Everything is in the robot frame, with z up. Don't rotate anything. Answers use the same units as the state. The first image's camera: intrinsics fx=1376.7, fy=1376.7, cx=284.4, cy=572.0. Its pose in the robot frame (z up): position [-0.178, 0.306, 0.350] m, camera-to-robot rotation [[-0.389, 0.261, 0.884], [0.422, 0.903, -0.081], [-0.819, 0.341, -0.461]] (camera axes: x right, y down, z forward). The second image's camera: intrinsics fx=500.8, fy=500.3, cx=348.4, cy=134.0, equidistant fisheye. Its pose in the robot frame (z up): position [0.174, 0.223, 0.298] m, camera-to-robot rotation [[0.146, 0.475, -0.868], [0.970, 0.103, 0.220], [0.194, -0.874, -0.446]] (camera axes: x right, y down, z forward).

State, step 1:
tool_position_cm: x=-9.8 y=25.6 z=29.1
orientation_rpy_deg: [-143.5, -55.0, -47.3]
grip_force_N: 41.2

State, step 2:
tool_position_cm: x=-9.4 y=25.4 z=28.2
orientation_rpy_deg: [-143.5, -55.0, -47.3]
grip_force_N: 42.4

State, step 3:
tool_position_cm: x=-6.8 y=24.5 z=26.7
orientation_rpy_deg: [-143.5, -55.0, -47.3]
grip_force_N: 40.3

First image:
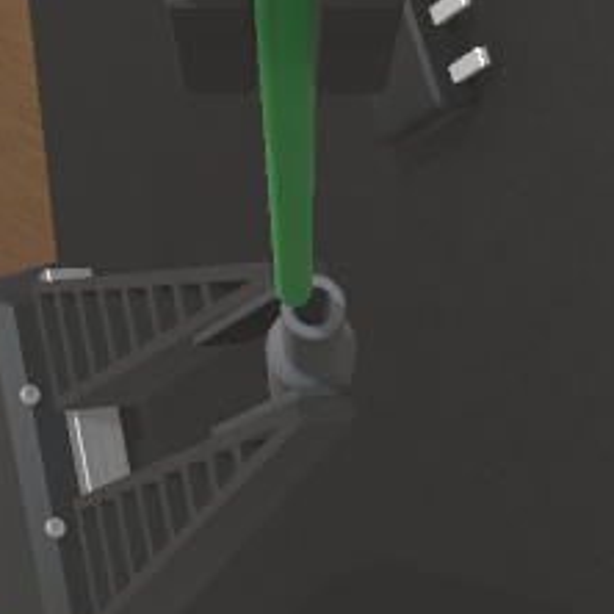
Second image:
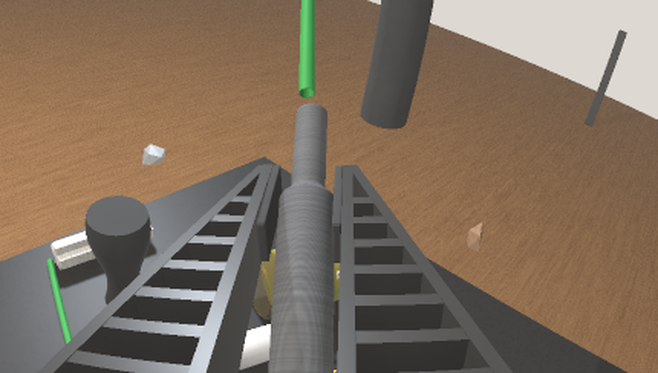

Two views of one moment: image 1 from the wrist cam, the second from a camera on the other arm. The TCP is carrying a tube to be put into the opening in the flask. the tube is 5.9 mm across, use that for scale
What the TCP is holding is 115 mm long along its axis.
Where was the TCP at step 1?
x=-9.8 y=25.6 z=29.1
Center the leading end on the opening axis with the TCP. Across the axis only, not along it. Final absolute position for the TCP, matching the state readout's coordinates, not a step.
x=-6.9 y=24.8 z=26.5
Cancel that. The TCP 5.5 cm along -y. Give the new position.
x=-6.8 y=19.0 z=26.7
